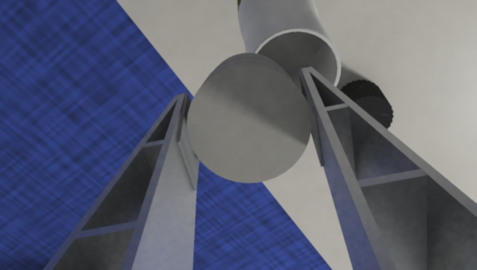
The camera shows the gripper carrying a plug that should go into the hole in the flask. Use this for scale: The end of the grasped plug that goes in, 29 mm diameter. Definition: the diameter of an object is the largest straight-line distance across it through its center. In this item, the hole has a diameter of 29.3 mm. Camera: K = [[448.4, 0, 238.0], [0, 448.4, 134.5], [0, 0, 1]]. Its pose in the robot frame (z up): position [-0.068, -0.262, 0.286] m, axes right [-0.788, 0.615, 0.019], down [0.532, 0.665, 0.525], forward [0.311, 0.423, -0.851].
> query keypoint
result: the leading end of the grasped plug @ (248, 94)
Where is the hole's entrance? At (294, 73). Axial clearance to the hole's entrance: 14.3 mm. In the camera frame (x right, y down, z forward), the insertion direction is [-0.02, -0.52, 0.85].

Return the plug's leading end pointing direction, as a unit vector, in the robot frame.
[0.10, 0.19, -0.98]
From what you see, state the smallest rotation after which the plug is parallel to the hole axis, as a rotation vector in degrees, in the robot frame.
[-11, 6, 0]
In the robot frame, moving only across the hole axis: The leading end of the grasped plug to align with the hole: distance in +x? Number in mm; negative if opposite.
-13.2
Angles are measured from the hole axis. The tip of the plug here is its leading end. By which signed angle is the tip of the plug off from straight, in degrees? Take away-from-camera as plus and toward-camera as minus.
+12°
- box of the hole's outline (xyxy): [251, 31, 337, 111]
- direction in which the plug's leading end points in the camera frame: [0.02, -0.34, 0.94]
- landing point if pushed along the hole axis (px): (246, 75)
